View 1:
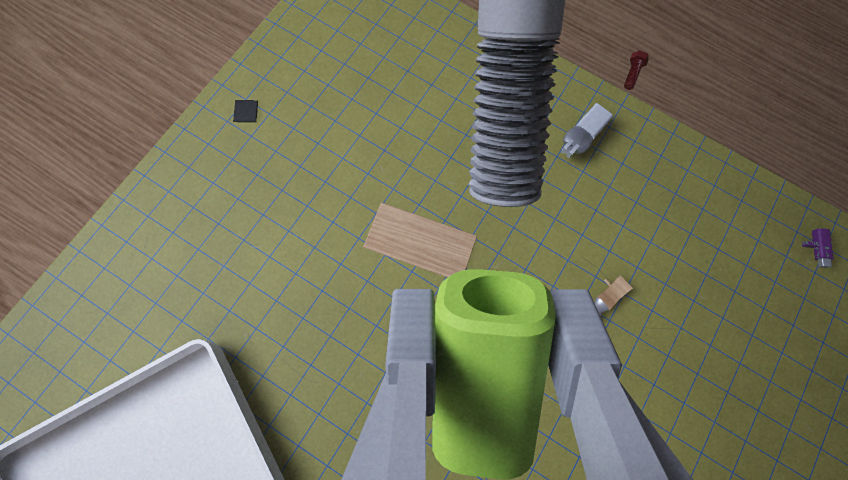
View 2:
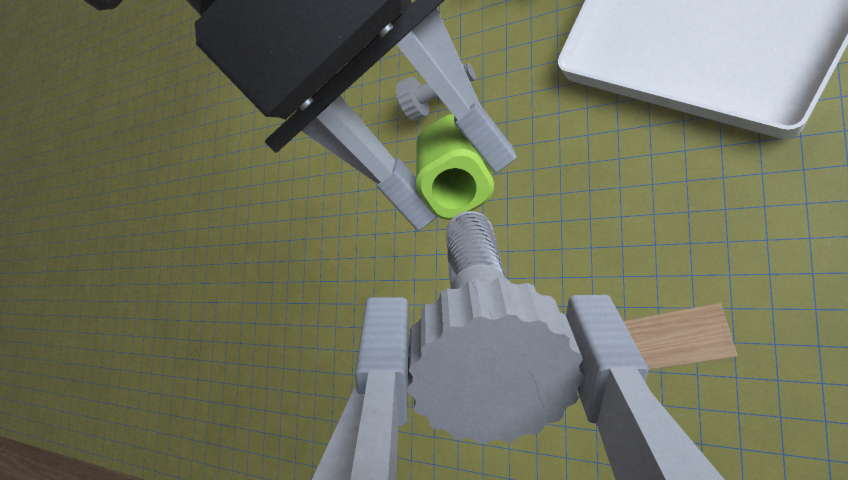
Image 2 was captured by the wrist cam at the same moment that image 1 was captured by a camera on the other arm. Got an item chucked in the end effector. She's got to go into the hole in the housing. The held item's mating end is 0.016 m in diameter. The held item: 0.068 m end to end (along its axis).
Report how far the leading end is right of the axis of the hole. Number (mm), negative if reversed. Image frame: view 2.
3
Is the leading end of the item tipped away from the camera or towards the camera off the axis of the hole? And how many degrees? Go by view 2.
0°
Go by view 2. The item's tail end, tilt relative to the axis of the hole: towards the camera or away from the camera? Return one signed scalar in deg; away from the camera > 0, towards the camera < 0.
0
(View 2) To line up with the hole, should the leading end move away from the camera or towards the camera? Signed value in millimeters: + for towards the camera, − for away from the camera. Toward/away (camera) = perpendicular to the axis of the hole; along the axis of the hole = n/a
6
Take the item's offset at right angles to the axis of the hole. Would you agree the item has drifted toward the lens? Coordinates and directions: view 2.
No
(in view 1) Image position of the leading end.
(504,194)
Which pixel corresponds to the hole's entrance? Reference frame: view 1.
(498,294)
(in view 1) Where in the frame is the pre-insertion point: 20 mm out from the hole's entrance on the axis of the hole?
(505,212)
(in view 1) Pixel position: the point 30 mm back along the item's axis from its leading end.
(517,47)
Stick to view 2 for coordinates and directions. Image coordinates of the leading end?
(469,231)
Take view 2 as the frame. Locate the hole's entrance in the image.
(454,189)
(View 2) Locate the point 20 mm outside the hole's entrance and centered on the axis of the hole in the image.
(457,214)
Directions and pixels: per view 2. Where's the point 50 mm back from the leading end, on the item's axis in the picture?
(486,329)
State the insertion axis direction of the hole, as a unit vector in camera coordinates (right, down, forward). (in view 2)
[-0.01, -0.50, 0.86]
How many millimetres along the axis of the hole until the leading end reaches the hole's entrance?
21 mm
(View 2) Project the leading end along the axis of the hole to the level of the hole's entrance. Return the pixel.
(464,202)
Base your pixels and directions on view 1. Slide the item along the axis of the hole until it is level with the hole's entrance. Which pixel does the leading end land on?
(497,278)
